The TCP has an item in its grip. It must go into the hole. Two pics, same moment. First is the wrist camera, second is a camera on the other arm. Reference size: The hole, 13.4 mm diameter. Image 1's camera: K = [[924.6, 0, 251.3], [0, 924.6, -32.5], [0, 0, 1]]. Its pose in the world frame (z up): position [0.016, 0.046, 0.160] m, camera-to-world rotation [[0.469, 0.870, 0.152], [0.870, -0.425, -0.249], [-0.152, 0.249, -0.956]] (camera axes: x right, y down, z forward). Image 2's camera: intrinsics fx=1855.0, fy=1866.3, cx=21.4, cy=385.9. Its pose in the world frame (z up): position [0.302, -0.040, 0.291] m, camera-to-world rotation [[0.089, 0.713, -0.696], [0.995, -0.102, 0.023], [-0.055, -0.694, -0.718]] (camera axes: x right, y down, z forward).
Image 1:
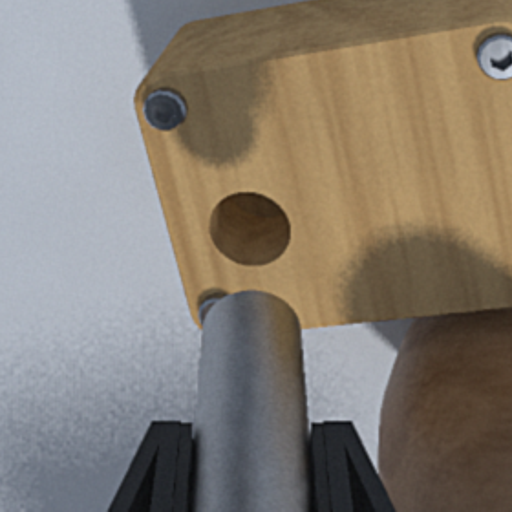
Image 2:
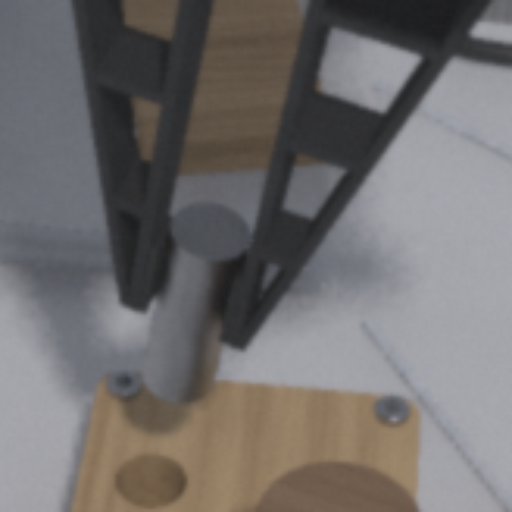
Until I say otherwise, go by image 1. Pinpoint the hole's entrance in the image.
[249, 229]

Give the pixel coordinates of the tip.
[251, 333]

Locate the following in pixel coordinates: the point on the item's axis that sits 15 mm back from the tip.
[251, 417]

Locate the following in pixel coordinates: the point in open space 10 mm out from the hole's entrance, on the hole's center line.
[239, 263]

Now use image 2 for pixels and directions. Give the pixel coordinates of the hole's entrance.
[151, 480]

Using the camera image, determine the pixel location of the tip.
[178, 374]

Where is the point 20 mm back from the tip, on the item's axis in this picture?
[195, 297]

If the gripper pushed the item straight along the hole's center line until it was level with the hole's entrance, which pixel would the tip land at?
[177, 481]

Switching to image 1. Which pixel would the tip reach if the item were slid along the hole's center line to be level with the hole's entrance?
[278, 222]

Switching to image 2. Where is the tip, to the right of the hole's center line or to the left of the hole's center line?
Right

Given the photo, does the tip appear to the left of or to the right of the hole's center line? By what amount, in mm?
5 mm right

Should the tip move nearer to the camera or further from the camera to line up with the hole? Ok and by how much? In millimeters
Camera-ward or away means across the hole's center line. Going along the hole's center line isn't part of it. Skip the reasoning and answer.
0 mm

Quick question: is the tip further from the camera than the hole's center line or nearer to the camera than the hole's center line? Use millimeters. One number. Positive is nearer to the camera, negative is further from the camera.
0

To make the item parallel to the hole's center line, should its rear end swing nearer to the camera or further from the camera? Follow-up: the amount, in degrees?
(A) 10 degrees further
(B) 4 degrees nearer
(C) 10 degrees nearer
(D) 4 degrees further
D

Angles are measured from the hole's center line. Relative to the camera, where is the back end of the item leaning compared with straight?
Toward the camera

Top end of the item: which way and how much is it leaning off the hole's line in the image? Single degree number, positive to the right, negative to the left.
8°

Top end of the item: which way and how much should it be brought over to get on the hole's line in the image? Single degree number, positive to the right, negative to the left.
-8°

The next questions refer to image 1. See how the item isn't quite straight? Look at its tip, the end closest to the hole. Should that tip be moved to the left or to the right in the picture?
Right

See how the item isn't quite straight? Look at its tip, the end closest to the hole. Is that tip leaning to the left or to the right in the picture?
Left
